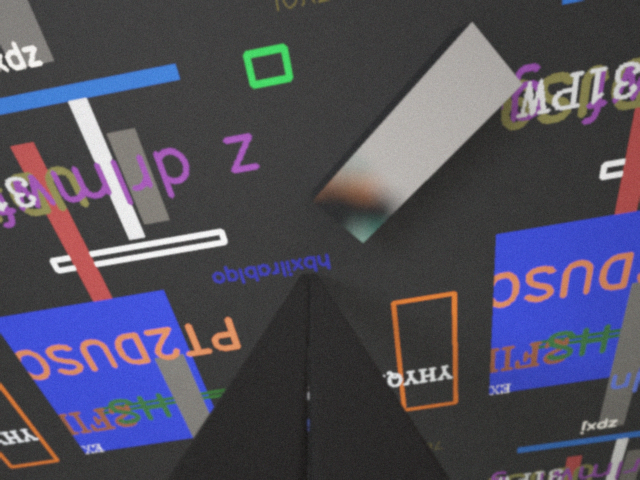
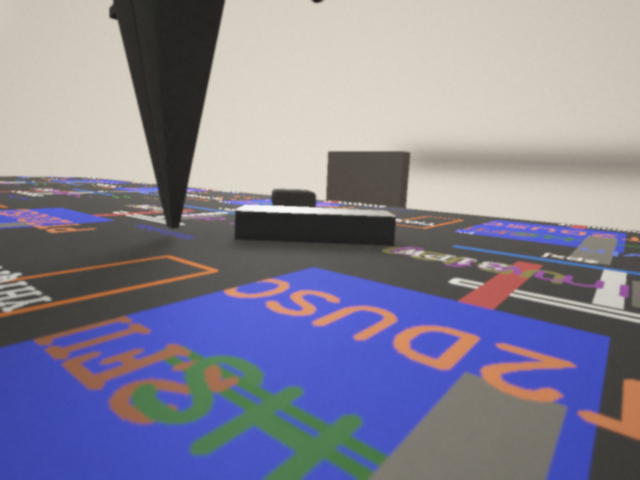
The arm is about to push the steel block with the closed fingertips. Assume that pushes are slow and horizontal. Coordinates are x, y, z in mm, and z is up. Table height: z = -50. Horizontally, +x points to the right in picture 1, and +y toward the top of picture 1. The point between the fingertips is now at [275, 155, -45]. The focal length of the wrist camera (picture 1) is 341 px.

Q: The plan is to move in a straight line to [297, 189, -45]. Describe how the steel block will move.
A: It slides along with almost no turn.
